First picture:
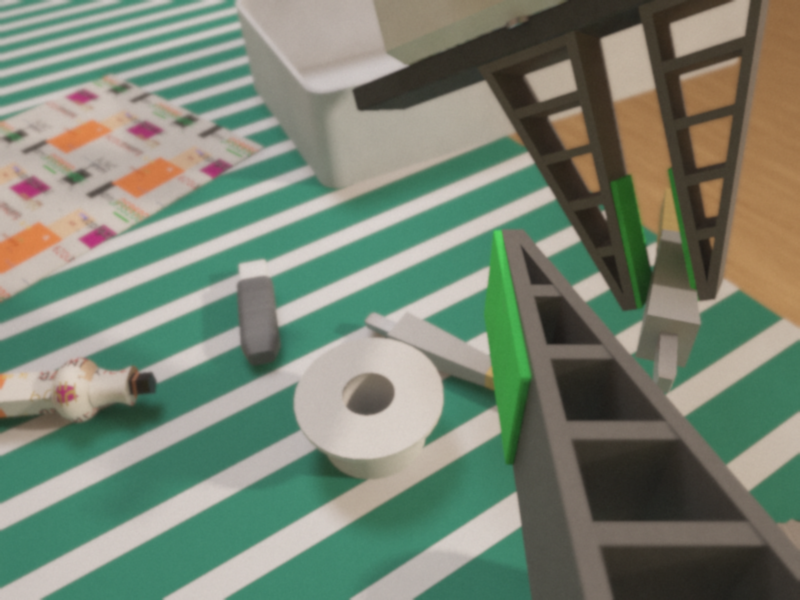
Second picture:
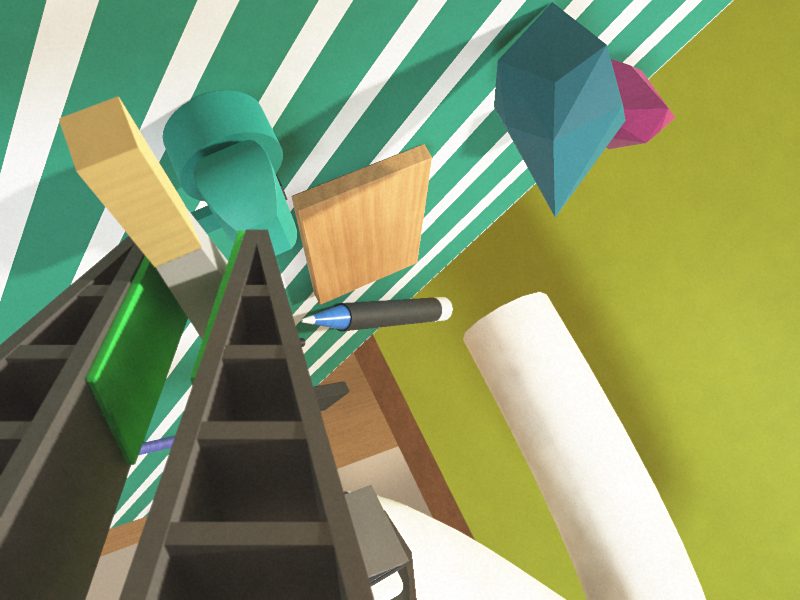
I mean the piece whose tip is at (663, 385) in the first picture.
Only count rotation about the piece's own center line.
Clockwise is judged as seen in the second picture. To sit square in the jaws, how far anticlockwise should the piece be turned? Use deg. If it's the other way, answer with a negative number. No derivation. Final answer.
-26

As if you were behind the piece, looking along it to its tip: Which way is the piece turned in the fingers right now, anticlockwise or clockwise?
anticlockwise

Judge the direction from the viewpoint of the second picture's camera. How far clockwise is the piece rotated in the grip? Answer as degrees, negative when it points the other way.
-26

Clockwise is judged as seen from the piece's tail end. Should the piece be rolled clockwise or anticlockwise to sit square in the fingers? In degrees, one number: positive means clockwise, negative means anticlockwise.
26
